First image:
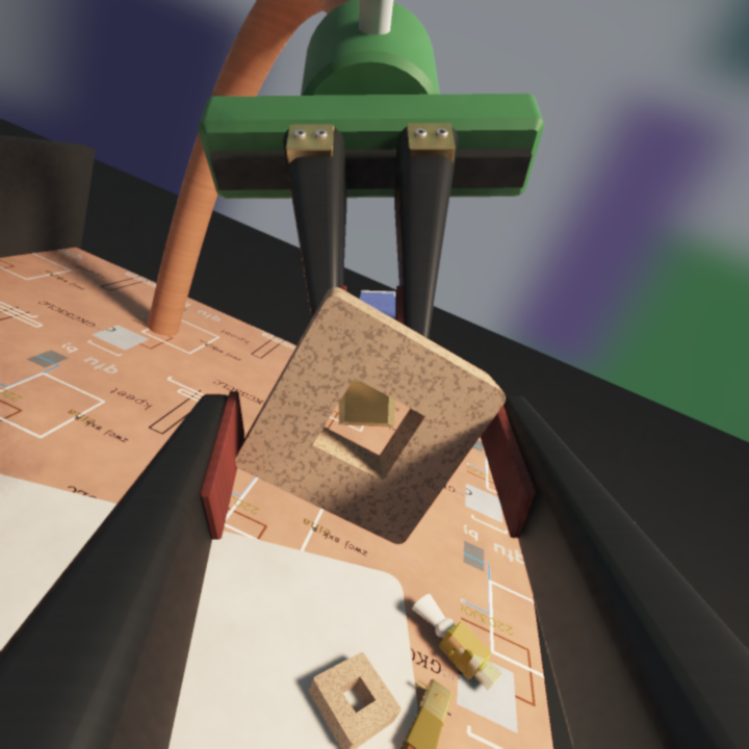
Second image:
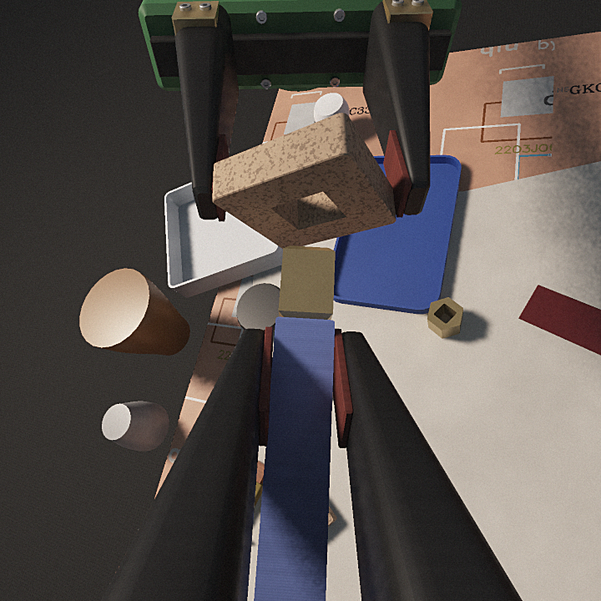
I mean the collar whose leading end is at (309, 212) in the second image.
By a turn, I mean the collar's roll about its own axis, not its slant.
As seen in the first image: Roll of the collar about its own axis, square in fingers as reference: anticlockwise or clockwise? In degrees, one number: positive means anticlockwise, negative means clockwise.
-29
